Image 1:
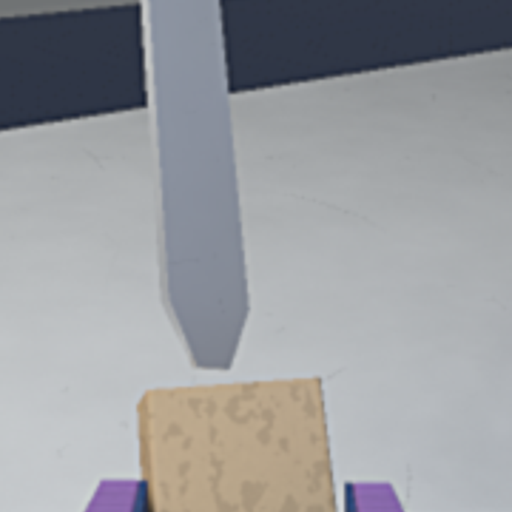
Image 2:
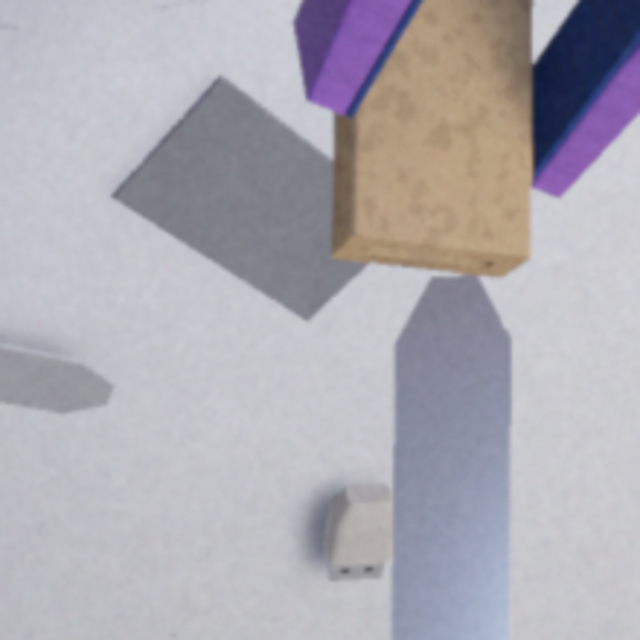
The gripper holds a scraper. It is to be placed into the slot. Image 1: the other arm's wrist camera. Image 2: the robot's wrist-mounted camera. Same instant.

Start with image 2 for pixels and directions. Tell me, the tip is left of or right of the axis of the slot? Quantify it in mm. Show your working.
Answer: Tip at (454, 276), slot at (431, 258)
Gap along the axis ≈ 2.5 mm
Pushed straight in, it lands at (455, 255)
Its miss has a component of 23.7 px right
Scale that way ≈ 8.26 px/mm
Offset = 23.7 / 8.26 = 2.9 mm
=> 2.9 mm right
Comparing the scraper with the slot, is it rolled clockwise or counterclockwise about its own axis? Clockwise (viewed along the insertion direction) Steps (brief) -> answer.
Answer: Across its tip, its midline runs from (431, 277) to (478, 275)
Matched to the slot, that would run from (432, 274) to (477, 279)
So it's rolled about 32° counterclockwise
=> counterclockwise
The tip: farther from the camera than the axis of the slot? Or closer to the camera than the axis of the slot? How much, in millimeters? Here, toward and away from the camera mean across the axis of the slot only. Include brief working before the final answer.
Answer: Image 2: tip at (454, 276), slot at (431, 258)
Image 1: tip at (211, 368), slot at (228, 391)
Let g be the gap along the axis, d the offset away from image 2's camera, and s the offset to the right in image 2
s ≈ 2.9 mm
In image 2 it looks 2.1 mm out along the axis: 0.96 g + 0.29 d = 2.1
In image 1 it looks -1.9 mm across the axis (right is positive): -0.53 d - 0.85 s = -1.9
Solving: g = 2.5 mm, d = -1.1 mm
=> 1.1 mm closer
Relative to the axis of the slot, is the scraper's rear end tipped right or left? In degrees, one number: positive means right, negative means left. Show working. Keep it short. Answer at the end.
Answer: Tip at (454, 276)
30 mm back along its center line: (452, 524)
If it were straight, that would be at (452, 524)
The difference has a component of 0.0 px left
At about 8.35 px/mm, that's 0.0 / 8.35 = 0.0 mm
Its rear end leans asin(0.0 / 30) = 0° that way
=> 0
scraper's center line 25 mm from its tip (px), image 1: (196, 182)
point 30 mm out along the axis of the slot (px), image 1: (208, 169)
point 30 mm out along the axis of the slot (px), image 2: (428, 504)
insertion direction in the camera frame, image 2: [0.01, -1.00, 0.04]
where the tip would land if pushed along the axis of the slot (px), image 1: (213, 389)
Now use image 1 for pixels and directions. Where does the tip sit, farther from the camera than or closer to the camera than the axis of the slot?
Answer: closer
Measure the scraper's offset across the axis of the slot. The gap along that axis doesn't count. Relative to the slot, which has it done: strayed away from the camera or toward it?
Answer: toward
